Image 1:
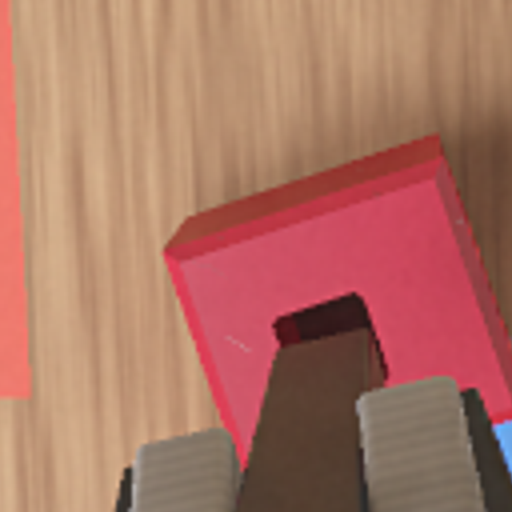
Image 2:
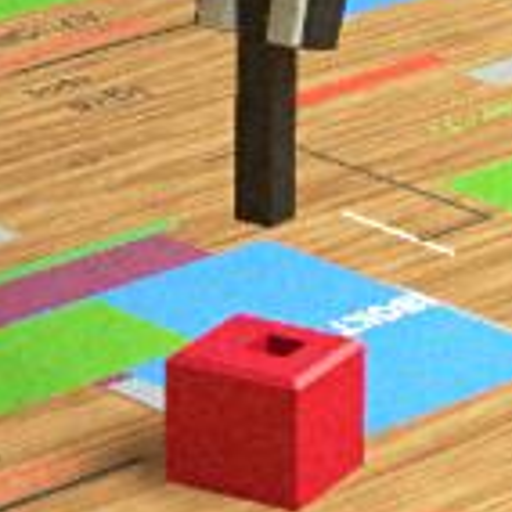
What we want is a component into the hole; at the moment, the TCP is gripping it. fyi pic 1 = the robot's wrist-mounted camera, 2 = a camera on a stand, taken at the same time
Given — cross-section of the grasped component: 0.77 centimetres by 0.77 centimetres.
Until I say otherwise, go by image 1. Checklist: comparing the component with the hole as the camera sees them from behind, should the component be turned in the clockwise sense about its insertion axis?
No
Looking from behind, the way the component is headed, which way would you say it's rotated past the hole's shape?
Clockwise.
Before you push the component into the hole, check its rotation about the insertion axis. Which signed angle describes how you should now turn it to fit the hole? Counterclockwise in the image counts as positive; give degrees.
+4.9°
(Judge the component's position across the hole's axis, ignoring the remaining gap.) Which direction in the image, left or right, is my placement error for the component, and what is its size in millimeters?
Right, 0.8 mm
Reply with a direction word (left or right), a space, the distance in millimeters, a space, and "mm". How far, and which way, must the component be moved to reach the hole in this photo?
left 0.8 mm
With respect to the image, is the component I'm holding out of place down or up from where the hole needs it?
up
